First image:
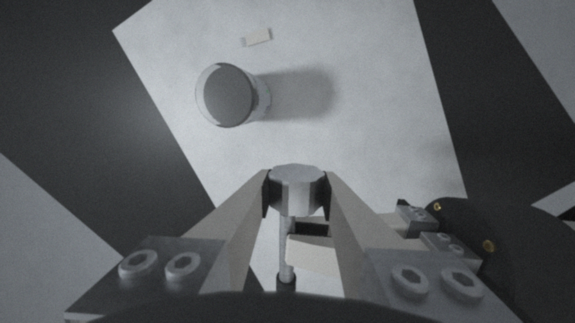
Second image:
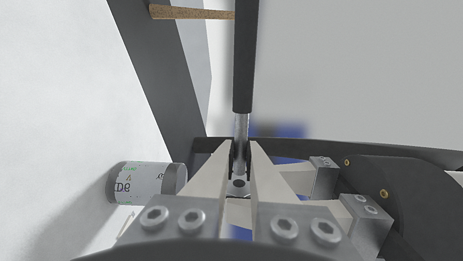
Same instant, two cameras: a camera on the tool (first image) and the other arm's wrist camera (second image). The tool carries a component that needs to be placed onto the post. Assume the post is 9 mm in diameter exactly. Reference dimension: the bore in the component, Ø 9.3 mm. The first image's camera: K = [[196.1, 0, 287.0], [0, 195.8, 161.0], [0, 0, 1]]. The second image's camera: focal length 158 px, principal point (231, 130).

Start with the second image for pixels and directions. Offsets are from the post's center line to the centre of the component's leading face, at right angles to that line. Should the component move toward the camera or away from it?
away
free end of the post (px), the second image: (239, 172)
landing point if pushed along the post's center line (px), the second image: (239, 175)
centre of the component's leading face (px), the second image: (239, 183)
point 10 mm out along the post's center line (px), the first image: (287, 196)
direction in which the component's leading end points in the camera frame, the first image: [-0.02, 0.95, 0.30]
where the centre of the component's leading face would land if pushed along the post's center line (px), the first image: (295, 212)
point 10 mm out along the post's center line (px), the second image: (238, 183)
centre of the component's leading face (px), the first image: (295, 202)
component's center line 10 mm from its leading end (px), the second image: (238, 194)
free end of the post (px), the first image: (287, 212)
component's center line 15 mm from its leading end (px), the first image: (296, 176)
